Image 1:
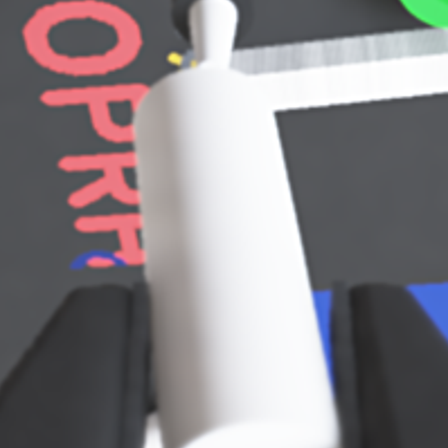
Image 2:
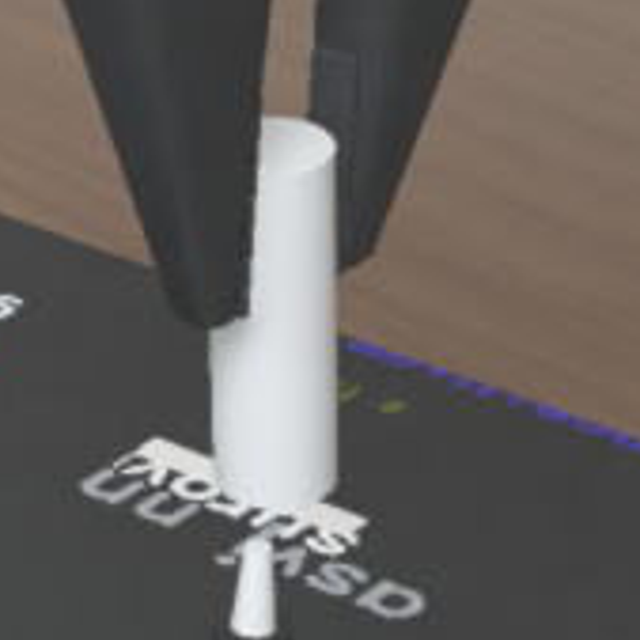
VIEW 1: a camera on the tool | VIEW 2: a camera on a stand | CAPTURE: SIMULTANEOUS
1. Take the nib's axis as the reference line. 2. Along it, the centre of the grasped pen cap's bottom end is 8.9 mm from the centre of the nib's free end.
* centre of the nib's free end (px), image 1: [211, 73]
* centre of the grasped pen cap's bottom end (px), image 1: [202, 120]
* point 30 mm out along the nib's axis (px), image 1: [206, 291]
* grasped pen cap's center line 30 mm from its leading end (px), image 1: [238, 363]
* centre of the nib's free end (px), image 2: [258, 546]
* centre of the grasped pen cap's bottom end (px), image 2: [275, 477]
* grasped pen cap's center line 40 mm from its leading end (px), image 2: [269, 153]
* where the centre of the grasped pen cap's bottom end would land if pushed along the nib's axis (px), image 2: [270, 548]
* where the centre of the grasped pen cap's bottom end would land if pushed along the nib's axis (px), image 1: [204, 64]
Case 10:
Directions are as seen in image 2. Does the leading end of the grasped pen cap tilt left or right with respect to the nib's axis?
right
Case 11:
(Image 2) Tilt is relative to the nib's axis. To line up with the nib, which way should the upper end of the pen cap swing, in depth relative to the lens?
Away from the lens
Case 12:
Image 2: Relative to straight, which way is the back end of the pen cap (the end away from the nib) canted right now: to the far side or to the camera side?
Camera side
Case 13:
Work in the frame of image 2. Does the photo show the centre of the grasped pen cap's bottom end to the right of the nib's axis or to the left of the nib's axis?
right
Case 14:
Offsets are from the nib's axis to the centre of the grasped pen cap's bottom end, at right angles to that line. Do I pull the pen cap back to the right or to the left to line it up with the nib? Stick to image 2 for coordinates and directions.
left
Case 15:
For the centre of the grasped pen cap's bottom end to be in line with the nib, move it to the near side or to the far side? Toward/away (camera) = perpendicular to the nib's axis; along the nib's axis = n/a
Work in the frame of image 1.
far side
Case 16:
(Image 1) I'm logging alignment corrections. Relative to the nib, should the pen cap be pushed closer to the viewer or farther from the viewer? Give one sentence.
It should be pushed farther from the viewer.
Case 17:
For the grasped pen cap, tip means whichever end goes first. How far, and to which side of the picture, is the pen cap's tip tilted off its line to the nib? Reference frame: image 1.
6° to the left
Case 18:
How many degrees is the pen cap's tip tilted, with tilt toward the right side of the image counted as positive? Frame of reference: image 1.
-6°
